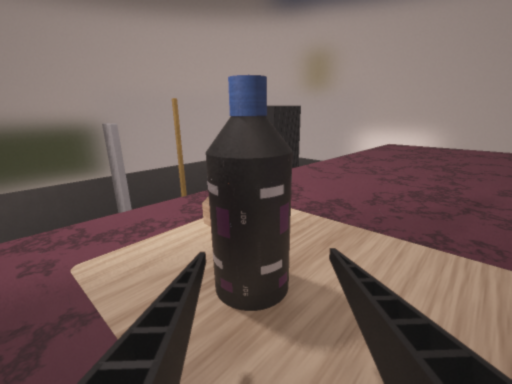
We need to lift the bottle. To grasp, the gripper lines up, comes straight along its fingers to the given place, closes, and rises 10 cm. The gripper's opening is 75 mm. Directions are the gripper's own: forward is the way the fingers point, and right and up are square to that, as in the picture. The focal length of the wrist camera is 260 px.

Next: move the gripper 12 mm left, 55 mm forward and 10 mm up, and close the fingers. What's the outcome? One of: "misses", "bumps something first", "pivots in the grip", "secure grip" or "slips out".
secure grip
